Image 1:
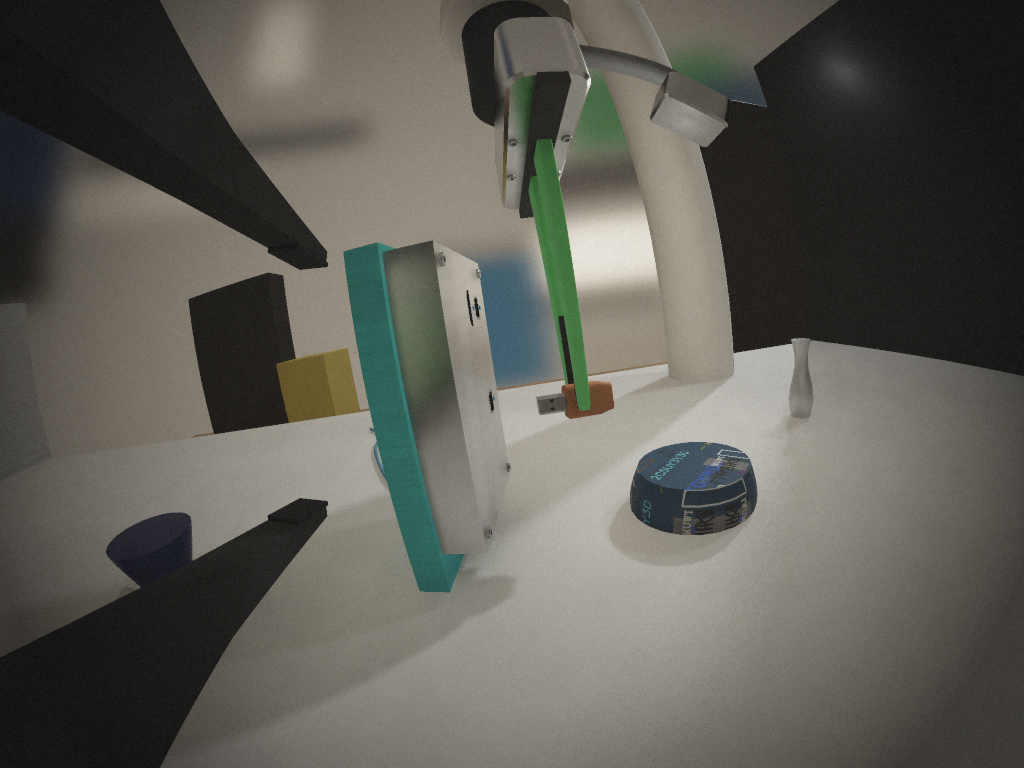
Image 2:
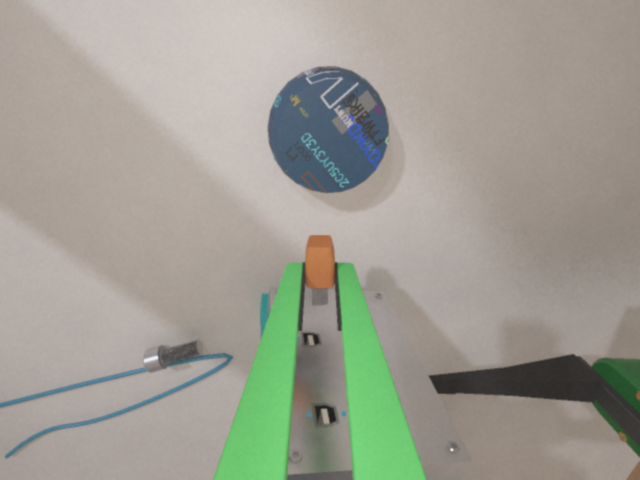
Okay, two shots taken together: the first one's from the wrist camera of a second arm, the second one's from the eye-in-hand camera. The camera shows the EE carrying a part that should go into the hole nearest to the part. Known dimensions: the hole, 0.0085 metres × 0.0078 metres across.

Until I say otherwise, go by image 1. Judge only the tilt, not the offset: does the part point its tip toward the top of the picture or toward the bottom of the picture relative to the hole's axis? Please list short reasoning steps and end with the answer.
Tip at x=538, y=406
30 mm back along its center line: x=604, y=395
If it were straight, that would be at x=606, y=397
The difference has a component of 2.3 px toward the top of the picture
At about 2.29 px/mm, that's 2.3 / 2.29 = 1.0 mm
Its rear end leans asin(1.0 / 30) = 2° that way, so its tip points toward the bottom of the picture
Answer: down
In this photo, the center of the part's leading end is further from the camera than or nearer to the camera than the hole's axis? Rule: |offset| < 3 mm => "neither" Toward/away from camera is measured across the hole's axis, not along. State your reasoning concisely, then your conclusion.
Image 1: tip at x=538, y=406, hole at x=491, y=401
Image 2: tip at x=319, y=300, hole at x=311, y=339
Let g be the gap along the axis, d the offset away from image 1's camera, and s the offset downward in image 1
s ≈ 4.3 mm
In image 1 it looks 19.9 mm out along the axis: 0.98 g + 0.19 d = 19.9
In image 2 it looks 0.5 mm across the axis (right is positive): -1.0 d - 0.04 s = 0.5
Solving: g = 20.4 mm, d = -0.7 mm
Answer: neither
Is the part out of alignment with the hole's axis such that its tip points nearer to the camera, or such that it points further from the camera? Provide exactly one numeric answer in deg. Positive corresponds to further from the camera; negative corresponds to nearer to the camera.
-9
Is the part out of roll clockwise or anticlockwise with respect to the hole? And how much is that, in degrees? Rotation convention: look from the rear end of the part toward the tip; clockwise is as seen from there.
clockwise, 9°
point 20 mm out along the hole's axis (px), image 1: x=536, y=396
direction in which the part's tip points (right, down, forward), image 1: [-0.99, 0.15, -0.03]
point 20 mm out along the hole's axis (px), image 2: x=317, y=306
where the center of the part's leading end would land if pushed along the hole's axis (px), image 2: x=313, y=333
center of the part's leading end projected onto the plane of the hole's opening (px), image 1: x=492, y=411
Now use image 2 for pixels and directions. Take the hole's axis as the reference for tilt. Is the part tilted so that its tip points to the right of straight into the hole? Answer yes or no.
yes
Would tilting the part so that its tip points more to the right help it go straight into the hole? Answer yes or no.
no
